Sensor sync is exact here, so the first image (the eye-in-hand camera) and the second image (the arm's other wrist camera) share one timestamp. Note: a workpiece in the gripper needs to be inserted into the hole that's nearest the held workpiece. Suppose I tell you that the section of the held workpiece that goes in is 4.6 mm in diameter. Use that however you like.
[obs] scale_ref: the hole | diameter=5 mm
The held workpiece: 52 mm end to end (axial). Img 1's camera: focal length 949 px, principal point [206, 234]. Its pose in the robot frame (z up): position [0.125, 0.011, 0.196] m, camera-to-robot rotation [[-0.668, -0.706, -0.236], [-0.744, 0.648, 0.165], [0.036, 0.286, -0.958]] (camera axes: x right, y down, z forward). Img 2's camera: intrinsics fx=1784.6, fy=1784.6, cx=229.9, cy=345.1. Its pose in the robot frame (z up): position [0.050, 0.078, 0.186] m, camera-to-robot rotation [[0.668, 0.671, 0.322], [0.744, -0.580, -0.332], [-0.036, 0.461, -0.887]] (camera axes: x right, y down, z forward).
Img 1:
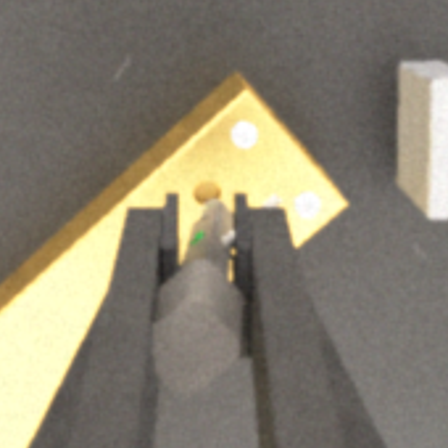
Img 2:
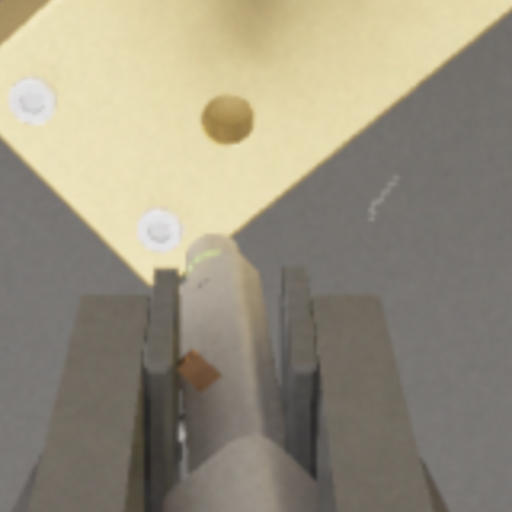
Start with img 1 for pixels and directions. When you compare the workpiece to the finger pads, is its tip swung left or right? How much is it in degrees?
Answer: right, 4 degrees
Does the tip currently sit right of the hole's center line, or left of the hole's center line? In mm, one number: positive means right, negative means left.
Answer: 0.4
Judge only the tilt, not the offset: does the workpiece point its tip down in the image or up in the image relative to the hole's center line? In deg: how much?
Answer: 0 degrees
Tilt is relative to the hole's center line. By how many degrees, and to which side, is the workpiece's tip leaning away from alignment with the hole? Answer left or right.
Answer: 6 degrees, right
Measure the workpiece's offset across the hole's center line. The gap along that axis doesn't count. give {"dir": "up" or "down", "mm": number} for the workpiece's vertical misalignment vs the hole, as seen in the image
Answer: {"dir": "up", "mm": 3.0}
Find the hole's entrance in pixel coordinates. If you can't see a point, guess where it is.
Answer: [207, 194]
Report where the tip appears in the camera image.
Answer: [215, 213]
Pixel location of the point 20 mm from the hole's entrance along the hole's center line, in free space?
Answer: [211, 224]
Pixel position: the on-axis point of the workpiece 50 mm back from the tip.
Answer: [190, 341]
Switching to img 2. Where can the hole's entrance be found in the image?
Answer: [228, 120]
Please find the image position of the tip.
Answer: [213, 257]
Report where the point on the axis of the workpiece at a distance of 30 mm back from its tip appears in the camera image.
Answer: [236, 440]
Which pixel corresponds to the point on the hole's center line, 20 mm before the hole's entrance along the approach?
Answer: [219, 204]
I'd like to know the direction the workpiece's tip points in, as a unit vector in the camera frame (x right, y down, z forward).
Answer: [-0.06, -0.45, 0.89]
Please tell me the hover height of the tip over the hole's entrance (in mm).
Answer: 24.0 mm
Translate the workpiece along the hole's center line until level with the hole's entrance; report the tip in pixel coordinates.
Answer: [224, 151]
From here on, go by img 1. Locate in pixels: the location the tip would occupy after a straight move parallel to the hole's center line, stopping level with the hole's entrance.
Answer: [209, 177]
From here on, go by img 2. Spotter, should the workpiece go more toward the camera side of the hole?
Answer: Yes
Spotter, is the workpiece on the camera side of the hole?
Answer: No
